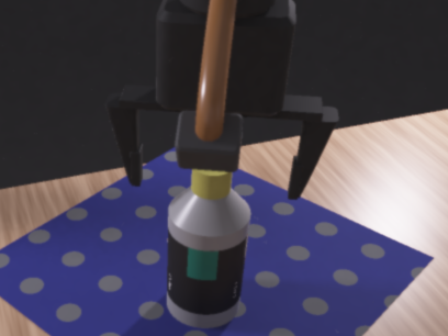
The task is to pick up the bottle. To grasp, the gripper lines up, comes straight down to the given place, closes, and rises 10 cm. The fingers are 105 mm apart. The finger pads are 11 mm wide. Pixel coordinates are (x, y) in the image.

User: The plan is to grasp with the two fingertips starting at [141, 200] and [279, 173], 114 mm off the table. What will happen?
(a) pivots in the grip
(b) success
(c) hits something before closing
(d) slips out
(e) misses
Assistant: b
